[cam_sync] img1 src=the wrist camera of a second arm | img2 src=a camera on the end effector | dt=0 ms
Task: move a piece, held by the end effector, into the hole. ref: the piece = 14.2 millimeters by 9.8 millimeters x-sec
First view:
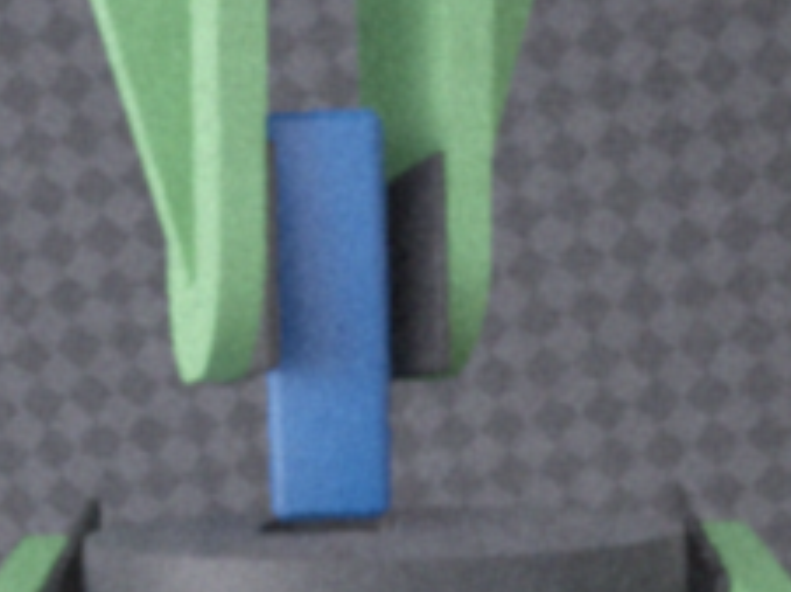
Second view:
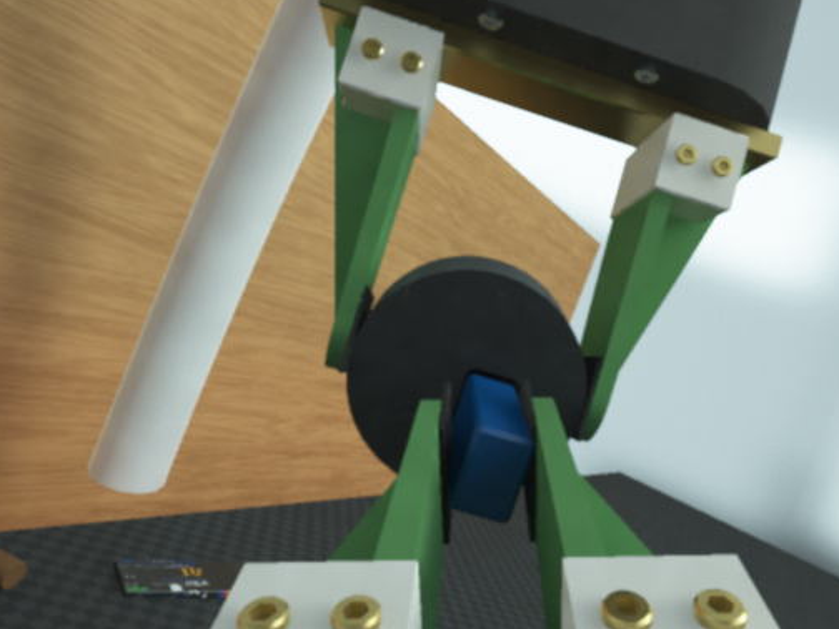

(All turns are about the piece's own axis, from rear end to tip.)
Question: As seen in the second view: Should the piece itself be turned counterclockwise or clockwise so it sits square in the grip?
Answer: Counterclockwise

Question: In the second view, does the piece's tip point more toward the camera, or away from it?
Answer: Away
